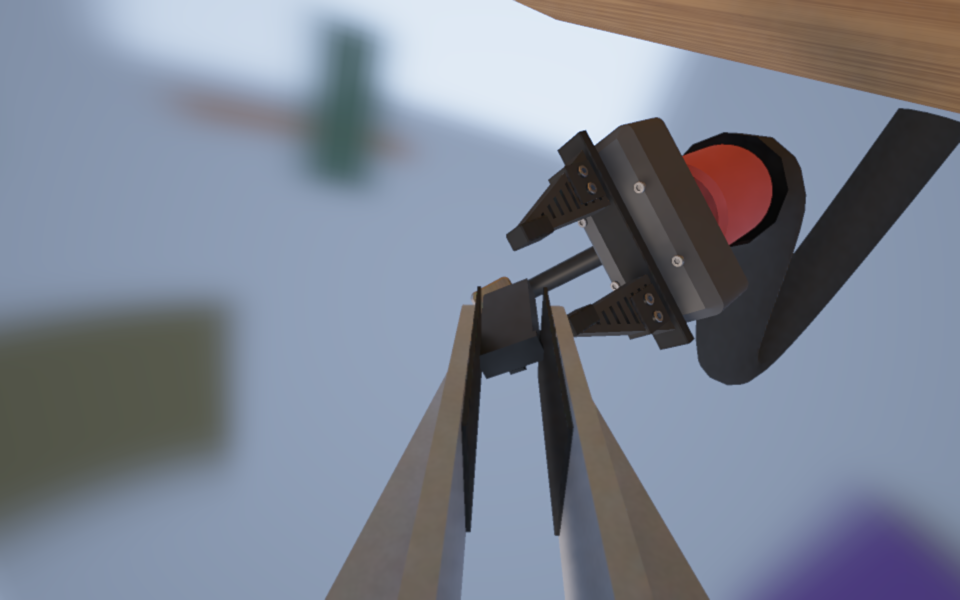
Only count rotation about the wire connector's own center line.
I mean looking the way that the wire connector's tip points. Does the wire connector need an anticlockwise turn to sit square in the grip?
no
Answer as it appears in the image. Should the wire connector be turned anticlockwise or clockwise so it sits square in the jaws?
clockwise
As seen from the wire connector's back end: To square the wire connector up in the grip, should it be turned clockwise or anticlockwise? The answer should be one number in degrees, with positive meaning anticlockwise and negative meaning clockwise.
-25
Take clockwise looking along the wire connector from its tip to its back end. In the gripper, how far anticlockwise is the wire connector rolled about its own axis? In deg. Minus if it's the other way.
-25
